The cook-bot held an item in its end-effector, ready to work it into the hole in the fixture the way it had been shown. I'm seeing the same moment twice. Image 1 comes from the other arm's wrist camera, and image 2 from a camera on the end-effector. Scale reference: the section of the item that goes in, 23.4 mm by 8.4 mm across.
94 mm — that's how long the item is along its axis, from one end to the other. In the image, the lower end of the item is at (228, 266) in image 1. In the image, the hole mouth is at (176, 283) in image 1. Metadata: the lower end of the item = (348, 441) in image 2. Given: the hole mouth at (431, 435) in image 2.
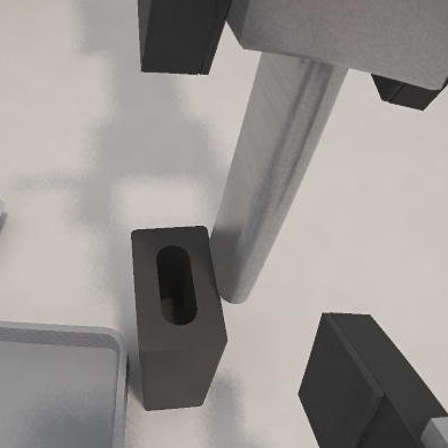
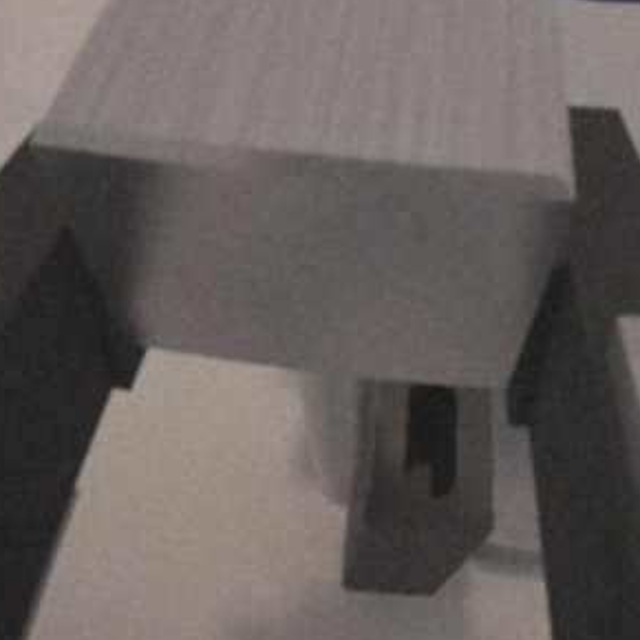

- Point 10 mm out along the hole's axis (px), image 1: (178, 261)
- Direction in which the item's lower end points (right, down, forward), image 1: [-0.11, 0.58, 0.81]
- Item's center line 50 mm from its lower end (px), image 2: (340, 298)
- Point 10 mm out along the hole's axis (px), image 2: (442, 412)
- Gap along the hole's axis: 1.2 mm
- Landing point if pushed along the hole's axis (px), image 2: (348, 443)
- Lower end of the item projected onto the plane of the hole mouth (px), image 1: (228, 268)
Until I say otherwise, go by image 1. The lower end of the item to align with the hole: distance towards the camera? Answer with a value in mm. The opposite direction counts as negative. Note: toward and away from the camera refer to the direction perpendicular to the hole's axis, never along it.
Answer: +7.3
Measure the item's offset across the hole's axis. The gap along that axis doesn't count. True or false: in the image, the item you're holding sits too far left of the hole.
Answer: False
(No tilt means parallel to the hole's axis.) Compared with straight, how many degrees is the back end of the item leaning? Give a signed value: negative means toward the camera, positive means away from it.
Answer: +5°
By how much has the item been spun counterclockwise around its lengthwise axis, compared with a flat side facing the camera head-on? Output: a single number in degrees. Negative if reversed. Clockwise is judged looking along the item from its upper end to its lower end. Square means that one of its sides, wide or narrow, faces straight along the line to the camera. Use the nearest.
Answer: +26
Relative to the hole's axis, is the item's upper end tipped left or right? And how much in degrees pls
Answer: Right, 4°
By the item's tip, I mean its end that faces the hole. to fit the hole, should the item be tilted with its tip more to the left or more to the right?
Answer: right
